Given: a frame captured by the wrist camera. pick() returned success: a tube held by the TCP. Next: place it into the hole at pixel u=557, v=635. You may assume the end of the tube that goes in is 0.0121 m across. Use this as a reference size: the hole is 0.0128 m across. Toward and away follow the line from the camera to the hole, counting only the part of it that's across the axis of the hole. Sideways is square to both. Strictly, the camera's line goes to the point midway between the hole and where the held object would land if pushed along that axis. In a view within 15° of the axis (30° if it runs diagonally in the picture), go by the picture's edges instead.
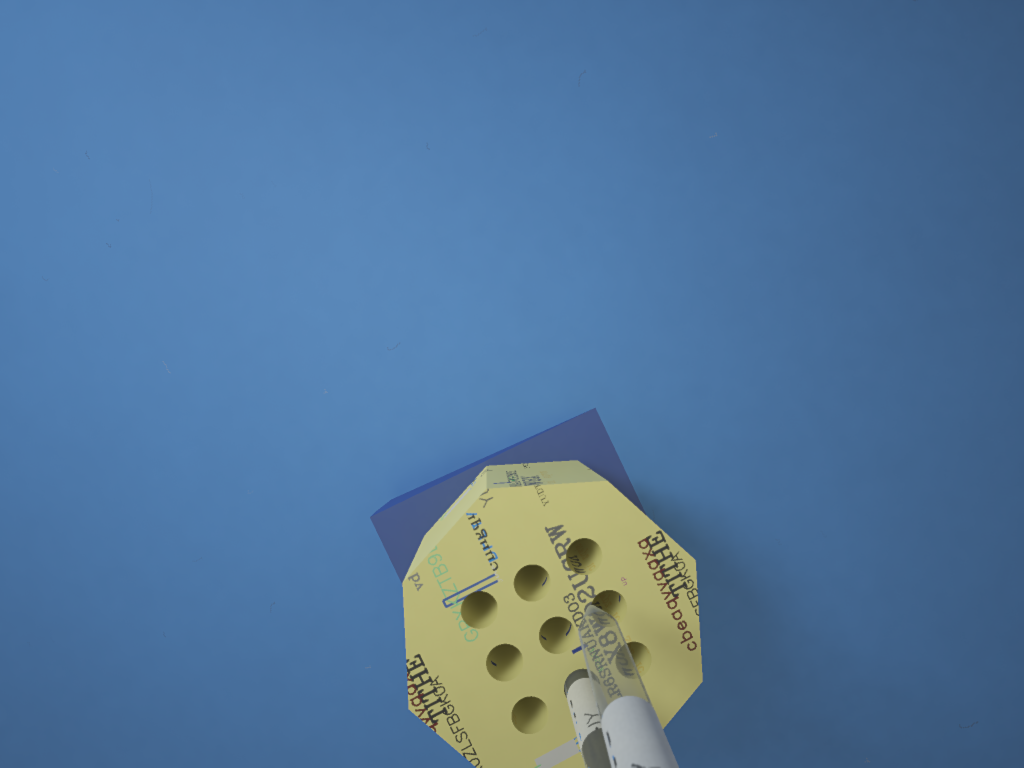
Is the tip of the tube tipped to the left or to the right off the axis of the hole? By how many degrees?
right, 5 degrees

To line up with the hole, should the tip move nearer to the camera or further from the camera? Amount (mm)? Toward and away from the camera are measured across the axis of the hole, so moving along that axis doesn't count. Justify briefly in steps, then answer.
Tip at [591, 609], hole at [557, 635]
Gap along the axis ≈ 11.5 mm
Pushed straight in, it lands at [583, 592]
Its miss has a component of 29.5 px nearer to the camera
Scale that way ≈ 2.88 px/mm
Offset = 29.5 / 2.88 = 10.2 mm
Answer: further, 10.2 mm

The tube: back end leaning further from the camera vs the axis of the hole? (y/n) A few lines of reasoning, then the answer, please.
If it were straight, the tube would be seen about 30° from end-on
It's seen about 33° from end-on
Its back end leans 33 - 30 = 3° further from the camera, so its tip points nearer to the camera
Answer: yes

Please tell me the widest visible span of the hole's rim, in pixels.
38 px

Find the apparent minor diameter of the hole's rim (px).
36 px

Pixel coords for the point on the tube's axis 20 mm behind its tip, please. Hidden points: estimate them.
[606, 653]
